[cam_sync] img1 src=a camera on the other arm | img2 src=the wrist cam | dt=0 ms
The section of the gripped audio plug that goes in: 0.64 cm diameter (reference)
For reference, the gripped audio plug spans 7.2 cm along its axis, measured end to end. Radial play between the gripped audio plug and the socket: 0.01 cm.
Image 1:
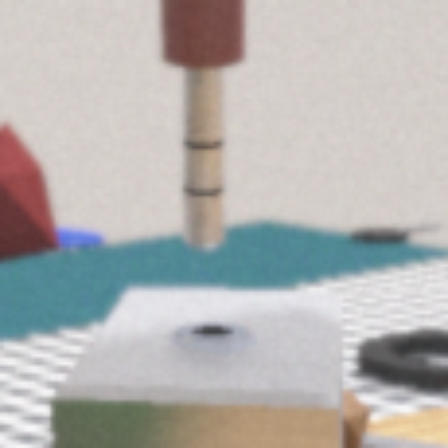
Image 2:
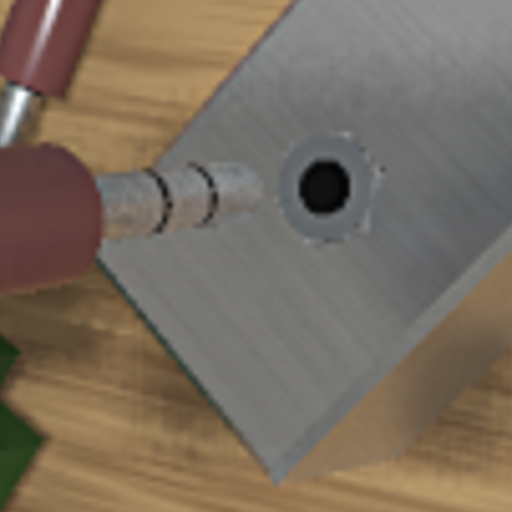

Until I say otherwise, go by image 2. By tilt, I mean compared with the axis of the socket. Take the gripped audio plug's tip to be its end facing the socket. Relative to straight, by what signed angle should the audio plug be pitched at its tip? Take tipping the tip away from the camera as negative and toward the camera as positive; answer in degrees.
-5°
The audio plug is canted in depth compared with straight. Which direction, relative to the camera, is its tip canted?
Toward the camera
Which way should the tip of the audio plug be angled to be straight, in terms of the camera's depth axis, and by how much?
Away from the camera, 5°
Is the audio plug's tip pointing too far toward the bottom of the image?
No
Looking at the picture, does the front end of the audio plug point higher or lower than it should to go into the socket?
higher
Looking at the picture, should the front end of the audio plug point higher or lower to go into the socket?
lower
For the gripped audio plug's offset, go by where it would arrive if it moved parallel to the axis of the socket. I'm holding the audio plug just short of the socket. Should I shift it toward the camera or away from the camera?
I should shift it toward the camera.
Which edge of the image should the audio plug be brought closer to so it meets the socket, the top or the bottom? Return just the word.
top
